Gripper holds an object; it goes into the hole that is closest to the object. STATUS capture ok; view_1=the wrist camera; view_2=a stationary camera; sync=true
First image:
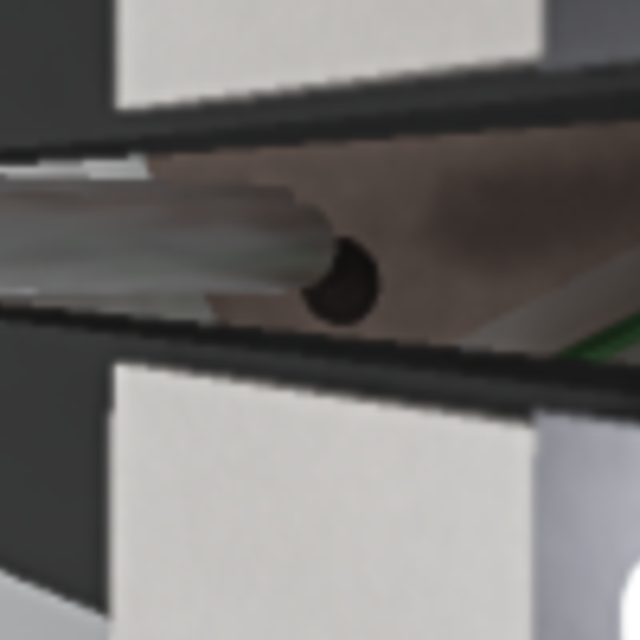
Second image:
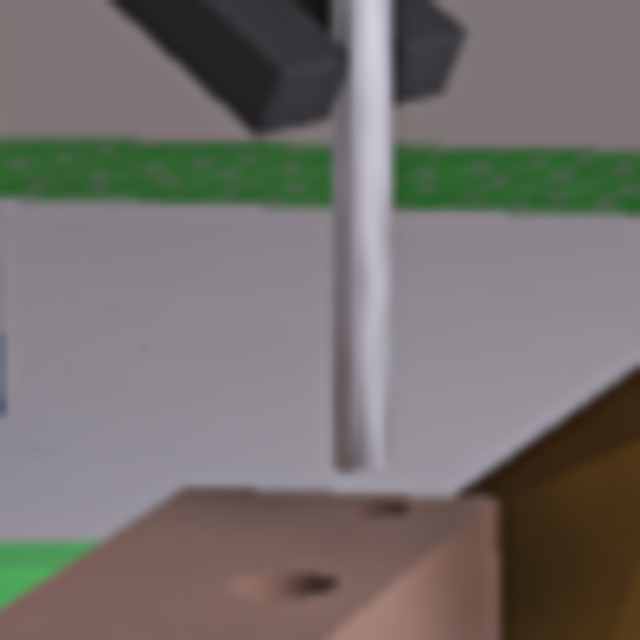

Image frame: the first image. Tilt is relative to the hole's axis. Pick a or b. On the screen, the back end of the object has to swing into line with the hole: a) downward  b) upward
a
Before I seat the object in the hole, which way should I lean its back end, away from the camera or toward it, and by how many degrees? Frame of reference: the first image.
Toward the camera, by 5 degrees.
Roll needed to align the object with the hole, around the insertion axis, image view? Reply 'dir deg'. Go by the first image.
ccw 8
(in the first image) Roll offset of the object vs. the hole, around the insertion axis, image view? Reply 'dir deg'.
cw 8
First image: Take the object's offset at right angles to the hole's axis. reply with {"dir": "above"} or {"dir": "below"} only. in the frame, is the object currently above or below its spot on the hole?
{"dir": "above"}
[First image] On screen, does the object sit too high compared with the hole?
Yes
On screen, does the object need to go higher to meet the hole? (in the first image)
No
